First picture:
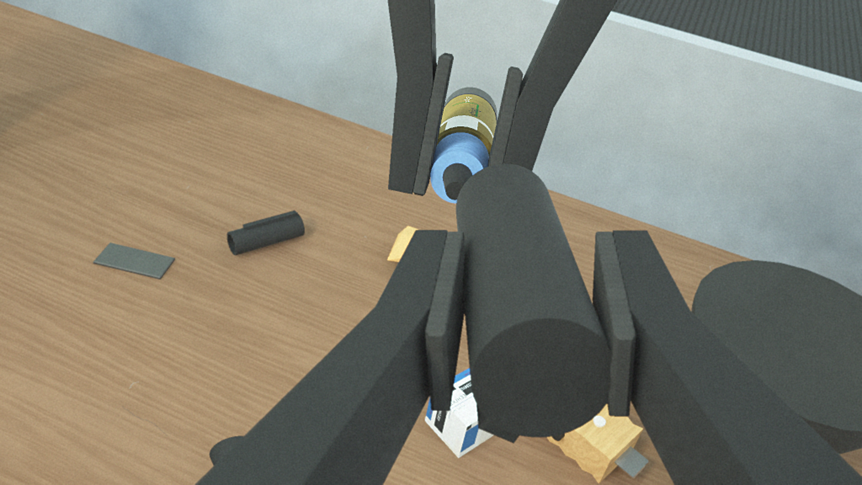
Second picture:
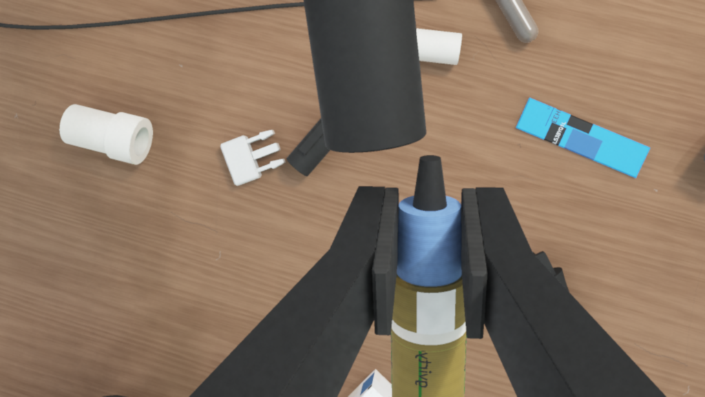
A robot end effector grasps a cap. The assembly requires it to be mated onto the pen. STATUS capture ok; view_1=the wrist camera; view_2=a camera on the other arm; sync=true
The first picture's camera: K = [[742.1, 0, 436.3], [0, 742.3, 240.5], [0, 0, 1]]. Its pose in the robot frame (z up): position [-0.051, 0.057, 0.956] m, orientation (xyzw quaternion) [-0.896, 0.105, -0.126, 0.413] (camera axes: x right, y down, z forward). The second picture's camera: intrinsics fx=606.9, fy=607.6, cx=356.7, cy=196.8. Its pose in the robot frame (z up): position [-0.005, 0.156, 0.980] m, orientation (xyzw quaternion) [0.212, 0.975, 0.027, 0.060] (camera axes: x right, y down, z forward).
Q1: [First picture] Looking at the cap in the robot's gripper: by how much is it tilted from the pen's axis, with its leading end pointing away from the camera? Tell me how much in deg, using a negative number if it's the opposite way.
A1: -3
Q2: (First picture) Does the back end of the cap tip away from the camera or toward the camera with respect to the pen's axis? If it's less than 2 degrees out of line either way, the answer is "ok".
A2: away
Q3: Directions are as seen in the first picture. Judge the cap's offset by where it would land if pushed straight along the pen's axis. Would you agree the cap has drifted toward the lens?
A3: No
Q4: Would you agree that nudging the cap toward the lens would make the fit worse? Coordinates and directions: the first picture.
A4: No
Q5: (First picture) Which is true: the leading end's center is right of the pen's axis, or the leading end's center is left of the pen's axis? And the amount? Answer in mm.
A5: right, 8.8 mm
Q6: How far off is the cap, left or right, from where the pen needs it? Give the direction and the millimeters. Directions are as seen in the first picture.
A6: 8.8 mm right
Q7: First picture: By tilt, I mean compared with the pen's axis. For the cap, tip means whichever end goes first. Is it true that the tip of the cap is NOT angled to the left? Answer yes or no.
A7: no
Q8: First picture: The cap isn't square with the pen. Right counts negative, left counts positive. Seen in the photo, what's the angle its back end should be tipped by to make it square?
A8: 6°
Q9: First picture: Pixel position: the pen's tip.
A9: (455, 191)
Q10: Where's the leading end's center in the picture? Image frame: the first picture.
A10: (503, 207)
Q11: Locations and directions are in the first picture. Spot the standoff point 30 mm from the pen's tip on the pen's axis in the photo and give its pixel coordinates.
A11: (442, 256)
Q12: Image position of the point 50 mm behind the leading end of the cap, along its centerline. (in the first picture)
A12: (542, 377)
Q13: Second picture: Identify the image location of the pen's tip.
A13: (430, 158)
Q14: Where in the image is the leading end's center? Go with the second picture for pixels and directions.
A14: (375, 139)
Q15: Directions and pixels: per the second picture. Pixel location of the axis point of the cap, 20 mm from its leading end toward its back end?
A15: (360, 13)
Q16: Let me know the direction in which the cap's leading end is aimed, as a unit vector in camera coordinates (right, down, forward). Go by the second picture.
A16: [0.13, 0.95, 0.30]
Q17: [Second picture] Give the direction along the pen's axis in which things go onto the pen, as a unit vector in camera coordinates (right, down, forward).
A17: [0.03, 0.93, 0.35]
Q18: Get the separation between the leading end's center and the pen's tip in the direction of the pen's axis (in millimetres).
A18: 3.0 mm
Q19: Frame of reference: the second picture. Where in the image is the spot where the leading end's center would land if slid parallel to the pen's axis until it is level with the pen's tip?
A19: (376, 157)
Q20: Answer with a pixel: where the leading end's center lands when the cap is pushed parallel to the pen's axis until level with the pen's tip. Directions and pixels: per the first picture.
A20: (503, 202)
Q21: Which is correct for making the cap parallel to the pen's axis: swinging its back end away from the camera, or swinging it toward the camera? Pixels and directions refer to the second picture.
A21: toward
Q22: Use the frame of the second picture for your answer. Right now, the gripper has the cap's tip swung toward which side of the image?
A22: Right
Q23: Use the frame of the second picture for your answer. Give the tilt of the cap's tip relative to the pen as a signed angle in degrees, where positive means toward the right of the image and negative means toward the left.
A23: +6°
